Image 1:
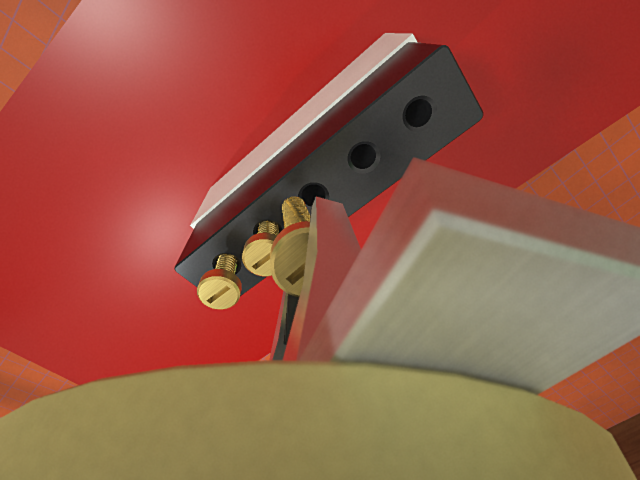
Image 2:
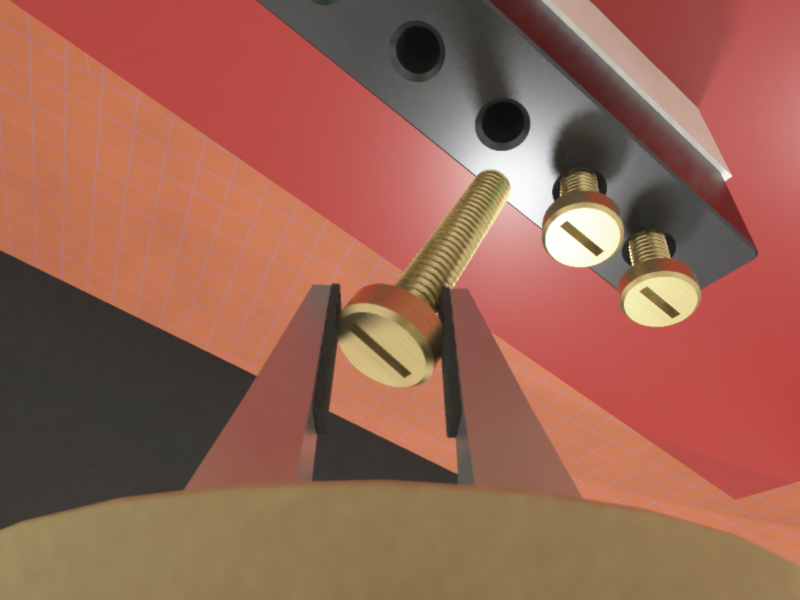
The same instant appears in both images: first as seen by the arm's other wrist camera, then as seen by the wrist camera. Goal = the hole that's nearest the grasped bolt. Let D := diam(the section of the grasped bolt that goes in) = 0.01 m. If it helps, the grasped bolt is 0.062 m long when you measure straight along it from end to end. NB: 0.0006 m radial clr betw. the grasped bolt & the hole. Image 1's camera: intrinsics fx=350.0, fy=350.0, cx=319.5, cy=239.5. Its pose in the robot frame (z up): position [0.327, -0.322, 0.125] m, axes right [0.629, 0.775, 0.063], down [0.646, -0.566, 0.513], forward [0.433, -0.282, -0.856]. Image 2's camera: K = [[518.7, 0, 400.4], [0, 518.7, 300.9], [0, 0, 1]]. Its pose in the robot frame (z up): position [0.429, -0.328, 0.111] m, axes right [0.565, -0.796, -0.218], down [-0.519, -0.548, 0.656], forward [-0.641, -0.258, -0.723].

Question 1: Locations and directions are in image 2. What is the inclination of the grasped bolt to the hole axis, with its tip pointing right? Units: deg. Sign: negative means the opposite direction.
13

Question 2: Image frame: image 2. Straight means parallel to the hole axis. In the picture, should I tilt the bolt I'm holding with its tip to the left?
Yes

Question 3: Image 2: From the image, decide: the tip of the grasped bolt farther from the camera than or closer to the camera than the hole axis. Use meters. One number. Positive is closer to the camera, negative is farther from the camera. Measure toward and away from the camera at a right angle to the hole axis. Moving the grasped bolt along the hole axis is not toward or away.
-0.0092

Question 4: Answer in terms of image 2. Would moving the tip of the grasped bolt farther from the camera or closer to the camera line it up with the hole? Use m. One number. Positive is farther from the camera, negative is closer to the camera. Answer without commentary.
-0.0092
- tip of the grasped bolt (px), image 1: (294, 207)
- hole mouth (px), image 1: (313, 197)
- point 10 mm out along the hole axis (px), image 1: (314, 206)
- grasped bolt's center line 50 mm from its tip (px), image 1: (304, 248)
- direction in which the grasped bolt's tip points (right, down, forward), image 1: [-0.13, -0.32, 0.94]
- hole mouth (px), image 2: (502, 125)
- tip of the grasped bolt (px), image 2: (492, 186)
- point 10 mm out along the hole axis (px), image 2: (499, 142)
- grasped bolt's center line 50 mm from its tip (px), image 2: (409, 308)
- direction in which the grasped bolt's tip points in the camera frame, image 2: [0.43, -0.60, 0.67]
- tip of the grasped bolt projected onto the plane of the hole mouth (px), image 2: (497, 157)
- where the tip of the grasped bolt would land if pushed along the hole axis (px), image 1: (294, 192)

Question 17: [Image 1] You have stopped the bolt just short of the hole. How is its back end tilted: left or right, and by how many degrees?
Right, 4°

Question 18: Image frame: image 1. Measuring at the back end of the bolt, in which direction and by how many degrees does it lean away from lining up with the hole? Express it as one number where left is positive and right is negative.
-4°
